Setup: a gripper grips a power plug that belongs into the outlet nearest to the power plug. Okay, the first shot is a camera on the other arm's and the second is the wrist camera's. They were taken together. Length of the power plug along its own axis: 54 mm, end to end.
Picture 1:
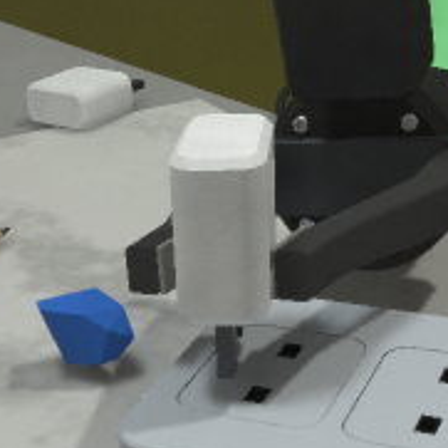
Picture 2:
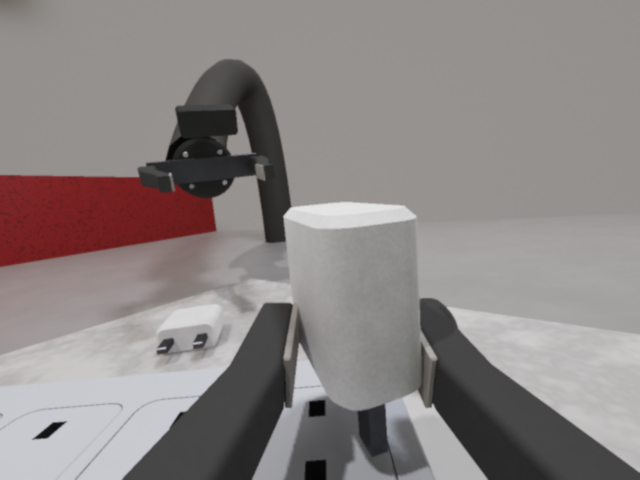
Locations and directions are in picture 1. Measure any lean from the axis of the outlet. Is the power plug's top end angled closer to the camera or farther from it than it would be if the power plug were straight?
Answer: It's angled farther from the camera.

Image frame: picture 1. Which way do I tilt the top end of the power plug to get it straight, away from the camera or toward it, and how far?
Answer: Toward the camera, 3 degrees

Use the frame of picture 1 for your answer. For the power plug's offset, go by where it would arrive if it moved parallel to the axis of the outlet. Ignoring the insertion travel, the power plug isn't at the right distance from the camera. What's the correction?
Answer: Bring it closer to the camera.

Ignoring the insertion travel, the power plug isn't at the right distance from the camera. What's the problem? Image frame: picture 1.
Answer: It's too far from the camera.

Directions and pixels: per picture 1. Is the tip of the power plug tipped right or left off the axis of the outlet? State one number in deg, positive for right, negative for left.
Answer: -1

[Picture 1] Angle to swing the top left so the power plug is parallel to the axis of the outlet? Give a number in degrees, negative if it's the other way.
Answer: 1

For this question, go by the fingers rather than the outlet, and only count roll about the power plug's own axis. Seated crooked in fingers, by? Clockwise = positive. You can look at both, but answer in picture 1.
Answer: -18°

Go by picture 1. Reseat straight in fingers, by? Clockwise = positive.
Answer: +18°

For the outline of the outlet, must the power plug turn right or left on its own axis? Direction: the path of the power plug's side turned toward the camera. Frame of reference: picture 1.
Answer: Left
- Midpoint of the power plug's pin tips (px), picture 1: (231, 352)
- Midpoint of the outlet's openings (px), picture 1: (274, 371)
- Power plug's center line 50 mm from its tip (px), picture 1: (223, 150)
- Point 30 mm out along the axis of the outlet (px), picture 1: (270, 256)
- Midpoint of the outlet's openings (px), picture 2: (316, 436)
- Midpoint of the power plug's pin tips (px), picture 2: (353, 413)
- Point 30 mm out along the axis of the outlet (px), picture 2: (304, 325)
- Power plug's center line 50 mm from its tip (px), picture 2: (339, 222)
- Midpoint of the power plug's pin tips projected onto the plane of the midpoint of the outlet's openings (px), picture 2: (355, 428)
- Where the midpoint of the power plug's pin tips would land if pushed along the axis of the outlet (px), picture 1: (232, 368)
